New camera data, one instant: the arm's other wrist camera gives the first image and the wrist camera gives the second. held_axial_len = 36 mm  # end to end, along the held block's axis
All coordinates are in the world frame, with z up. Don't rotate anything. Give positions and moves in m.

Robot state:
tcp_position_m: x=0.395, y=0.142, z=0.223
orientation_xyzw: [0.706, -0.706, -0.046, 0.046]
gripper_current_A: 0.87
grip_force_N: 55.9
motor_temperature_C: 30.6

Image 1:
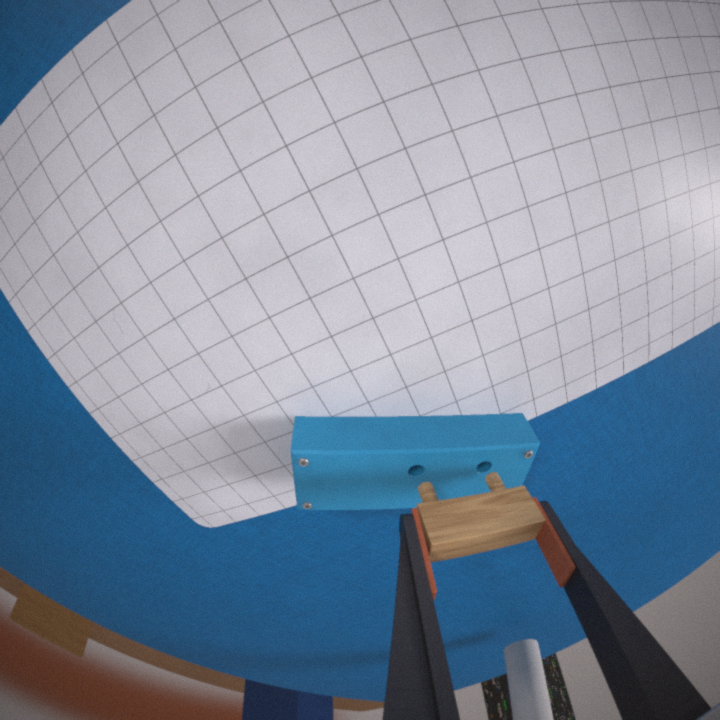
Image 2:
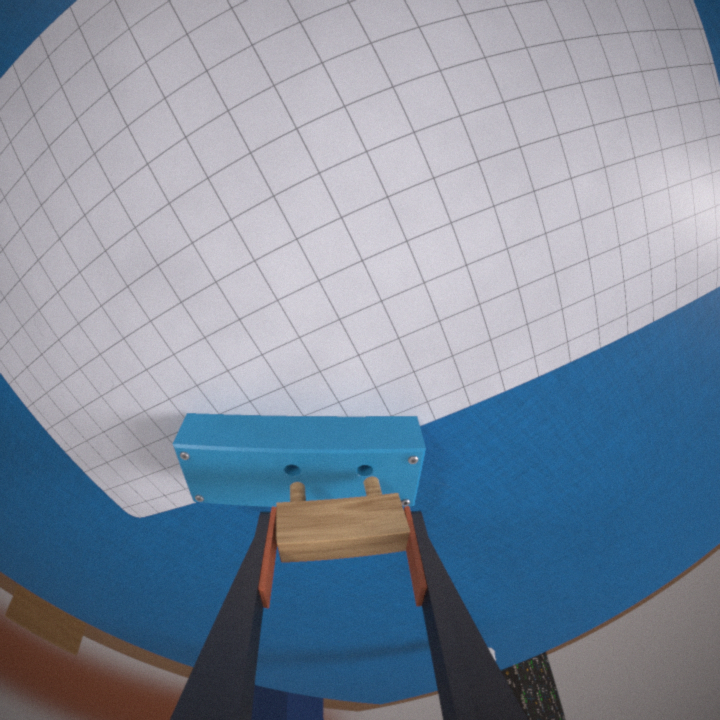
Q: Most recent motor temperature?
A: 30.6 C
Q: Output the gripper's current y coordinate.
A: 0.142 m
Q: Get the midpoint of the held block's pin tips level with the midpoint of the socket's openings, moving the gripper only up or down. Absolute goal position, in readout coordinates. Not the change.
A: x=0.395, y=0.142, z=0.217
